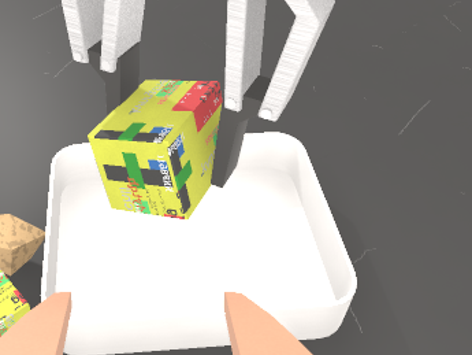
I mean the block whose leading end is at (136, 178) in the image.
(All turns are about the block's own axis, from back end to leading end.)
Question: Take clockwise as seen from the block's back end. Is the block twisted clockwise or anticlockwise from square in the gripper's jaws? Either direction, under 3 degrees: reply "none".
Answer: clockwise
